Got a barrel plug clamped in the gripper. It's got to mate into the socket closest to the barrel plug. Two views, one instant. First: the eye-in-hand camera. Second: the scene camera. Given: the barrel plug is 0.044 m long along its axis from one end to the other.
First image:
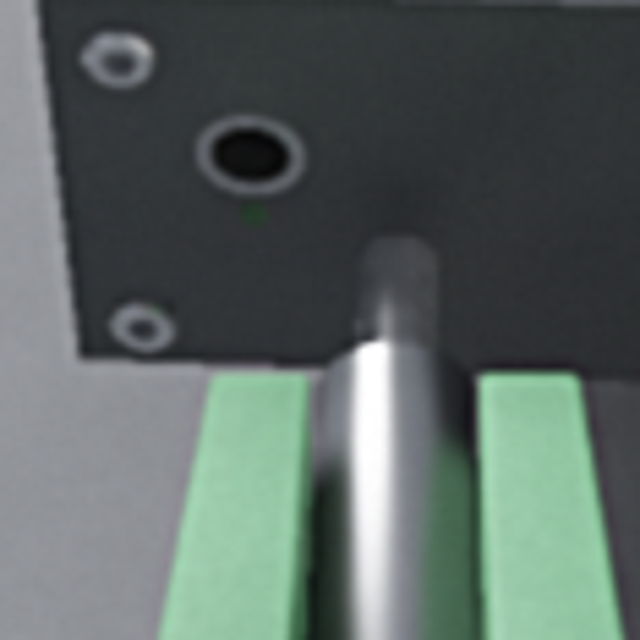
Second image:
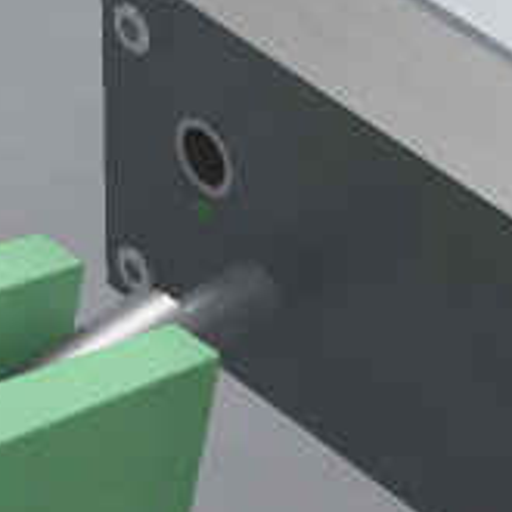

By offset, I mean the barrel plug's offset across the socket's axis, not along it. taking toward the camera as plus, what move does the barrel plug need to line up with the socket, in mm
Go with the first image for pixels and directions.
+5.7 mm

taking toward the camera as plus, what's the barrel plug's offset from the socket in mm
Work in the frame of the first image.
-5.7 mm

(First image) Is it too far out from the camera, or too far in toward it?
Too far out from the camera, 5.7 mm.

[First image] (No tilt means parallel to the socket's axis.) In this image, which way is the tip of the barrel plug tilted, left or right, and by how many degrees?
Left, 3 degrees

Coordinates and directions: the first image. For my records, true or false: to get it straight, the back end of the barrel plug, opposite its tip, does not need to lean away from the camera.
True

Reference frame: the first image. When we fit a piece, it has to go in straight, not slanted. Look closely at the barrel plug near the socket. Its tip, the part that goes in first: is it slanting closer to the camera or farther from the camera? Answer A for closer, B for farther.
A

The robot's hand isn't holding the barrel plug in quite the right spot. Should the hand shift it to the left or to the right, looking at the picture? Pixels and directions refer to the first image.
It should shift it to the left.
